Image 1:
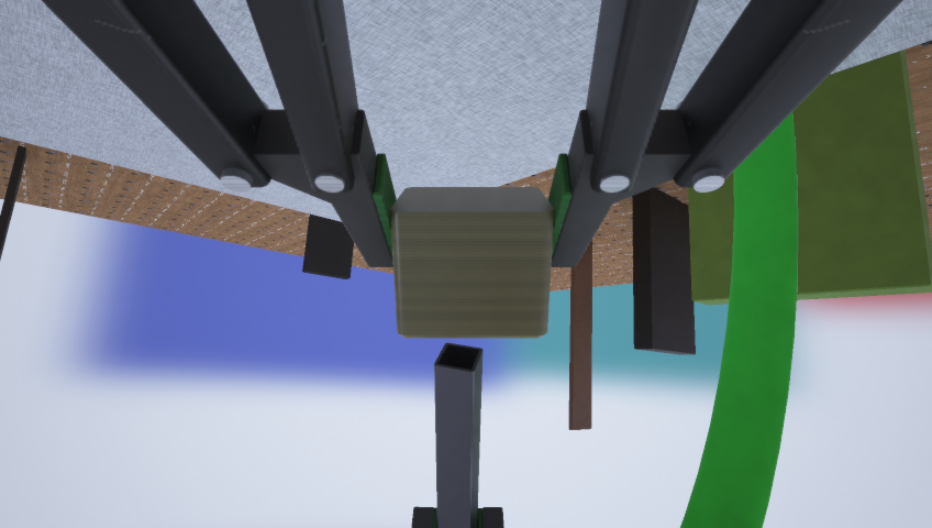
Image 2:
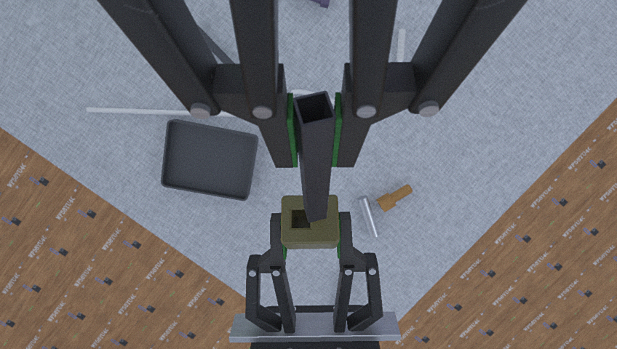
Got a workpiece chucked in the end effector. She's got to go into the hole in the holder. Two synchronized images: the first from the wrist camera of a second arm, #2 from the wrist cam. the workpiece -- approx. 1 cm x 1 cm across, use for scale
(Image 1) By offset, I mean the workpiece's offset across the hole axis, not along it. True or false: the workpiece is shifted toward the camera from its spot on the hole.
False

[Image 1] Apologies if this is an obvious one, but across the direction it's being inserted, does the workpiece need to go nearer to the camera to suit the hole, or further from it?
nearer

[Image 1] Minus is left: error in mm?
-8.2 mm

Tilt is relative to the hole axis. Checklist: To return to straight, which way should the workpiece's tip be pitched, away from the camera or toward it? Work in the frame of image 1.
The tip should be pitched 7° away from the camera.
